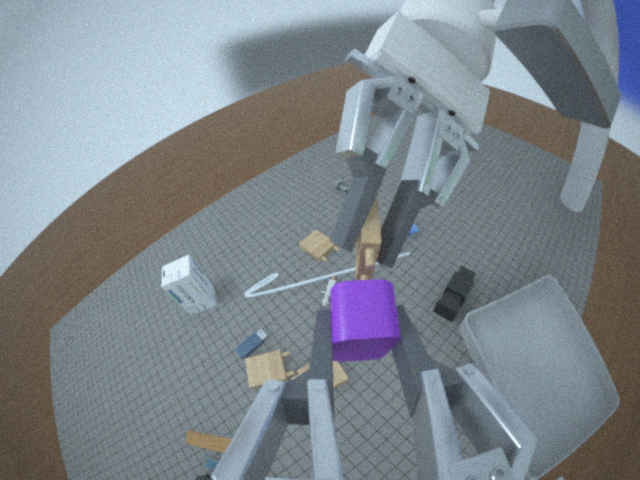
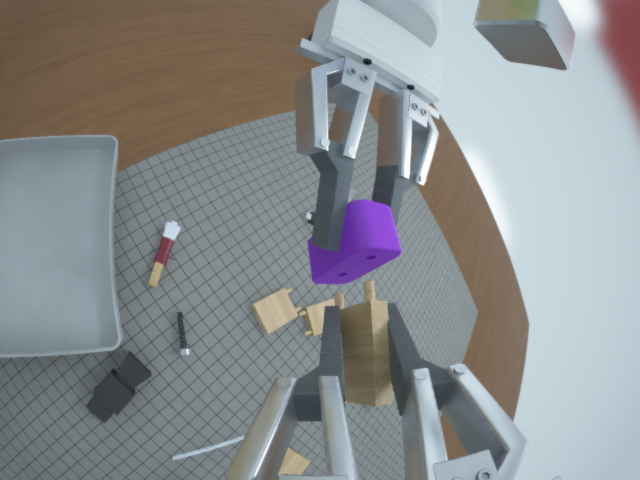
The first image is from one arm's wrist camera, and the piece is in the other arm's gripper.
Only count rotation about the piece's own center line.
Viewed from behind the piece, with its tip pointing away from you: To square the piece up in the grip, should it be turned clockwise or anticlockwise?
Anticlockwise
